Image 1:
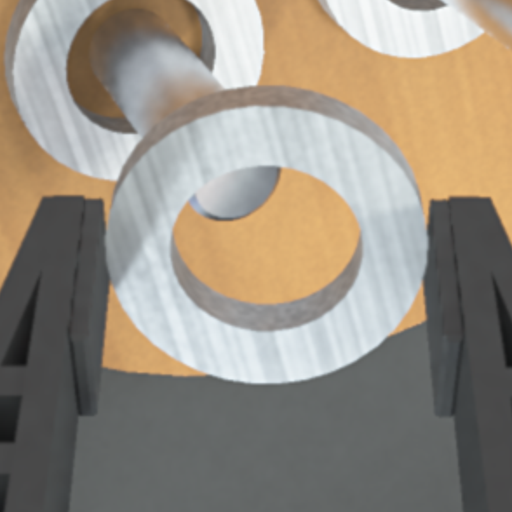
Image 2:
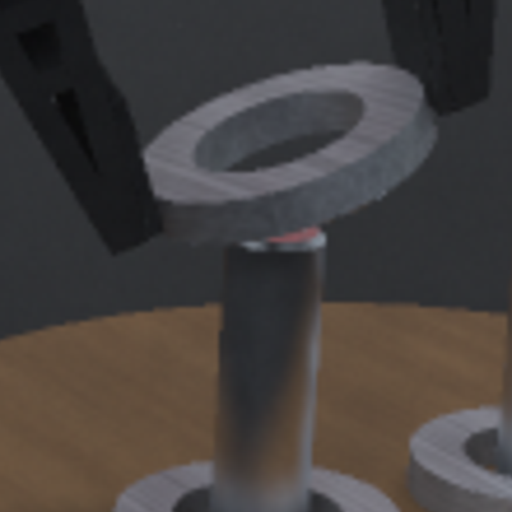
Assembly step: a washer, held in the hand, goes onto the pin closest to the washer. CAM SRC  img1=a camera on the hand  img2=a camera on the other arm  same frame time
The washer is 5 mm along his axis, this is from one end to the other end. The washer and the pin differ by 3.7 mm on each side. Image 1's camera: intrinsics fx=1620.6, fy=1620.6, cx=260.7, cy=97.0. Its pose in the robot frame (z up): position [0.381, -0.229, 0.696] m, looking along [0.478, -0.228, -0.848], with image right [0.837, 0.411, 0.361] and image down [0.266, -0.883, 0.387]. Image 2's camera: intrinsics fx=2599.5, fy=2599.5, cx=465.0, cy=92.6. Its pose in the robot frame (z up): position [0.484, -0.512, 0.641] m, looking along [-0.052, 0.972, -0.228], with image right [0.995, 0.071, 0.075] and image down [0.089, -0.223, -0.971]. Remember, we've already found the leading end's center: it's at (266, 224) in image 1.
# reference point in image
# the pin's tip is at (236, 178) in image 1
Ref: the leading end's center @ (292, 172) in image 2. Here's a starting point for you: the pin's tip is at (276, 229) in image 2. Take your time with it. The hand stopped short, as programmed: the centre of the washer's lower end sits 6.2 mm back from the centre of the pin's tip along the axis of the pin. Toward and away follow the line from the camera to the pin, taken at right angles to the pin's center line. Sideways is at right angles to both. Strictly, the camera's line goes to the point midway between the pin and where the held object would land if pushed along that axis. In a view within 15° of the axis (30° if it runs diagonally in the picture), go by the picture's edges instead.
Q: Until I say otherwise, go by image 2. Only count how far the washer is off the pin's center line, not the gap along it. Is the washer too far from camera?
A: No
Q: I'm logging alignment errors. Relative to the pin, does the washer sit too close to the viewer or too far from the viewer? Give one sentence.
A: It sits too close to the viewer.
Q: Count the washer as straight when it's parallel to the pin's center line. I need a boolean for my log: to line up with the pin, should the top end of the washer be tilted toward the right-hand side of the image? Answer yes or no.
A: yes
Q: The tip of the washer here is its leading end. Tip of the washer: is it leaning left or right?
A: Right.
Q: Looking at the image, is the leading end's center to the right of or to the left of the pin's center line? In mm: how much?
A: 1.2 mm right
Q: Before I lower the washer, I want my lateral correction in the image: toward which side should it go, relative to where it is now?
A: The left.
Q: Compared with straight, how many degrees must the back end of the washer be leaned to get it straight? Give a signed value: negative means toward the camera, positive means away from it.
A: +9°
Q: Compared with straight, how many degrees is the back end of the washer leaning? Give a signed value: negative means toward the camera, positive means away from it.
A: -9°
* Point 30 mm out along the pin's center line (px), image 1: (369, 343)
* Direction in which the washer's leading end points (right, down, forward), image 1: [0.00, -0.44, 0.90]
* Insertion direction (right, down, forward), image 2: [-0.07, 0.97, 0.23]
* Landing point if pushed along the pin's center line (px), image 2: (288, 234)
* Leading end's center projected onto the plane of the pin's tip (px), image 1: (242, 194)
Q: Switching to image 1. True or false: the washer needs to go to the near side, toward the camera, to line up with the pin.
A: True
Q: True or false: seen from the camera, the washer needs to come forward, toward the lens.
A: True
